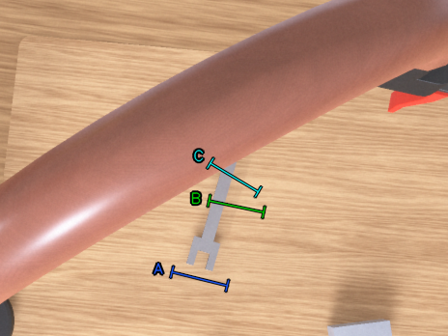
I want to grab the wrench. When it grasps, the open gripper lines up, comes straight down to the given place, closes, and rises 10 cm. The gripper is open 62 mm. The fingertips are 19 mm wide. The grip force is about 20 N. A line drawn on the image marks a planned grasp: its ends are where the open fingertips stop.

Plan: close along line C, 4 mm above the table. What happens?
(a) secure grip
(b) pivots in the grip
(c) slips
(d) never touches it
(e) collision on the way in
a
